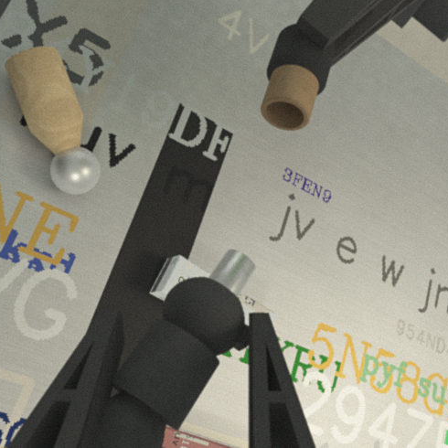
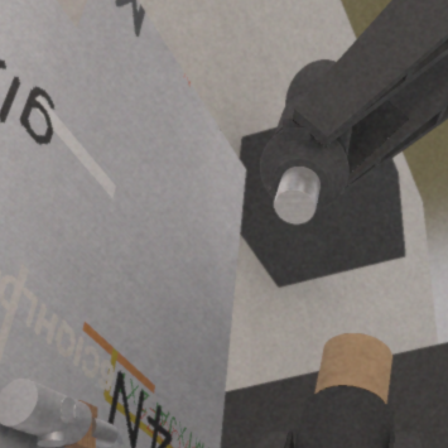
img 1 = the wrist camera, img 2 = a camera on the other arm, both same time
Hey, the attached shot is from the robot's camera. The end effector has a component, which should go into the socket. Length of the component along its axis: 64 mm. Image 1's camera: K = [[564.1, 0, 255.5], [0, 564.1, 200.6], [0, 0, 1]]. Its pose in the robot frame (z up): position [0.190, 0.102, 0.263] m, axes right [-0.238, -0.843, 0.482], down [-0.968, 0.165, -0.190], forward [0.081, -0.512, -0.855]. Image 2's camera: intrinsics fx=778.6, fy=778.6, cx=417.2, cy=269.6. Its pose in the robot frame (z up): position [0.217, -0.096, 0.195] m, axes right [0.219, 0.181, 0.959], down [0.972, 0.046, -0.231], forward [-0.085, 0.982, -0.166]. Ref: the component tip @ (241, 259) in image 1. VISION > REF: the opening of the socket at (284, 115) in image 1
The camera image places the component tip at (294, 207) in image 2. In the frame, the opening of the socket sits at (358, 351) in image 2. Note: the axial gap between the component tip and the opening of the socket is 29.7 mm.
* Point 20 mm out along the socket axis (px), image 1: (262, 187)
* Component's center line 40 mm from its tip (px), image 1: (132, 423)
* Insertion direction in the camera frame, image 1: [0.26, -0.83, 0.50]
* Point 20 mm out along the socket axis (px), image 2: (372, 260)
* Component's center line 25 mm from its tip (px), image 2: (310, 148)
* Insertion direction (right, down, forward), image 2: [-0.08, 0.76, -0.64]
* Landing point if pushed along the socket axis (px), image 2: (261, 336)
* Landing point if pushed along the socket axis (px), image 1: (273, 154)
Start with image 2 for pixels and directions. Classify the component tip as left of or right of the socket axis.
Left
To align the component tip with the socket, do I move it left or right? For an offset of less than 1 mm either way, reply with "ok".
Right
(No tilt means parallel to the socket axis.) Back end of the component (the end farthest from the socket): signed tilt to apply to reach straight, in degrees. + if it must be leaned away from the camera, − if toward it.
-16°
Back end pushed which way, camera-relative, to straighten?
Toward the camera.
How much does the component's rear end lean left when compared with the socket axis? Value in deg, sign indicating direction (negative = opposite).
1
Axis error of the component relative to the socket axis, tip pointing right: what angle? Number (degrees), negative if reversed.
1
